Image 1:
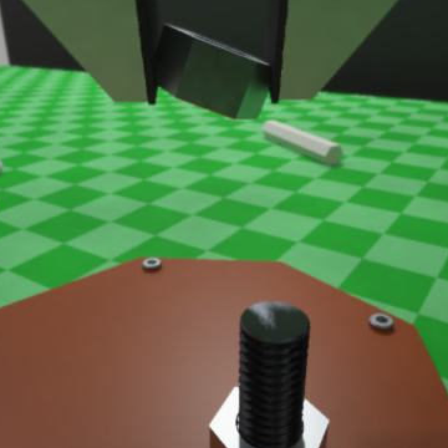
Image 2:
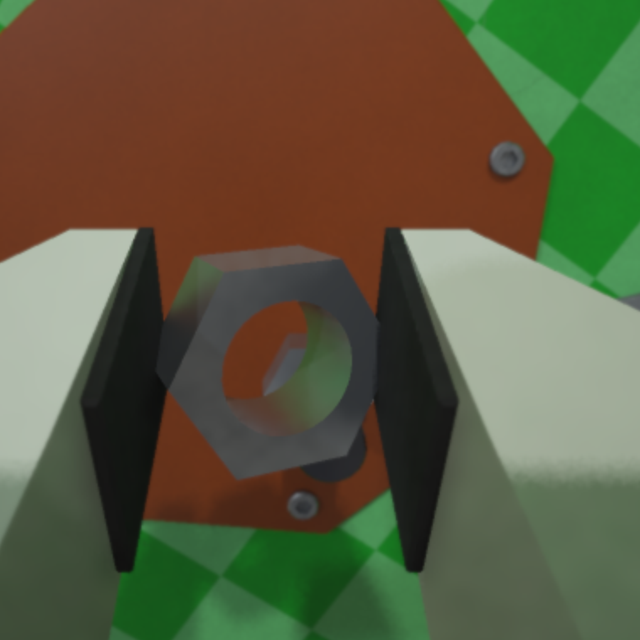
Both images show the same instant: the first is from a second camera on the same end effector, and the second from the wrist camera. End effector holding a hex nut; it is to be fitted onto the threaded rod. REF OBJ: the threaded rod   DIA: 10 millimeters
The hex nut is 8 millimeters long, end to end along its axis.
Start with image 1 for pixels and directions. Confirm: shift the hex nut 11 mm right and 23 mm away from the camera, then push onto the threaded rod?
No. That move goes the wrong way. Swing the hex nut's back end 21° left and 3° toward the camera, pivoting on its leading end. Shift the hex nut 11 mm right and 23 mm toward the camera. Then push it straight on.
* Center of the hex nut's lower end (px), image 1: [203, 100]
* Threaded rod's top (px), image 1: [274, 319]
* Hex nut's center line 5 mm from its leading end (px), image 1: [214, 69]
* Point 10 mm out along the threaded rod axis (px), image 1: [278, 254]
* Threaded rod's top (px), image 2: [330, 450]
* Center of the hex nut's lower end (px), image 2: [252, 340]
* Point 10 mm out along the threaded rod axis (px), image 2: [338, 490]
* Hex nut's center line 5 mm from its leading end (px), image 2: [272, 356]
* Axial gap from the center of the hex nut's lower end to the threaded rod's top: 26 mm
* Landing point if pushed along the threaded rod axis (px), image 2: [257, 278]
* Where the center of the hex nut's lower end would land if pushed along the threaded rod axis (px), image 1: [206, 245]
